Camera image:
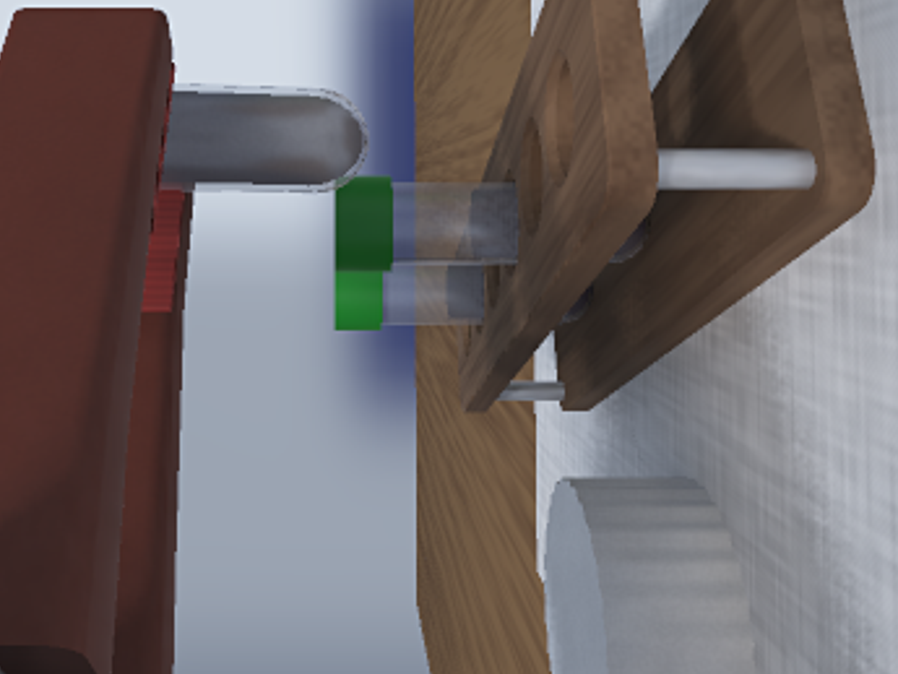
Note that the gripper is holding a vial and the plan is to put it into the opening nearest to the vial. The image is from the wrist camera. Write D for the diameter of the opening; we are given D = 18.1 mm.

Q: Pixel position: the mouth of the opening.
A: (558, 118)

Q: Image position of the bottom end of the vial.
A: (366, 142)

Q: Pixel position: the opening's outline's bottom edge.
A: (558, 177)

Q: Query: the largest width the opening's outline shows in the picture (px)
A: 119 px

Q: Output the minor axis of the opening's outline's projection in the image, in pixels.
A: 25 px

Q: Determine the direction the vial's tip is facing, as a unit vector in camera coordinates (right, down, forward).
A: [0.99, 0.03, 0.15]

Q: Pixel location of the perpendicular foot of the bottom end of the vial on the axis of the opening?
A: (366, 118)

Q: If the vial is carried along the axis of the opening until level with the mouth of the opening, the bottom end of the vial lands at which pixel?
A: (562, 141)

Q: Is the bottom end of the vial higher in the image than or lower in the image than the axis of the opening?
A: Lower

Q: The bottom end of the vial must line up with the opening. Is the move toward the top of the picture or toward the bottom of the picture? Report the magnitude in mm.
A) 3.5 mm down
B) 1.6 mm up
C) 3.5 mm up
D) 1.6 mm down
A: C

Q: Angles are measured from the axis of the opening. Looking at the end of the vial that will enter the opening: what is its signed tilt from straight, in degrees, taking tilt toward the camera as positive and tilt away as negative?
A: -9°

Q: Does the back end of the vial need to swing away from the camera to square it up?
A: Yes

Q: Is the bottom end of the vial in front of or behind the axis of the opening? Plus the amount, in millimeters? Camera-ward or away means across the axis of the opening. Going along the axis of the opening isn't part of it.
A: In front, 2.7 mm

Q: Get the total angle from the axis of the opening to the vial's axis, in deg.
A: 9°
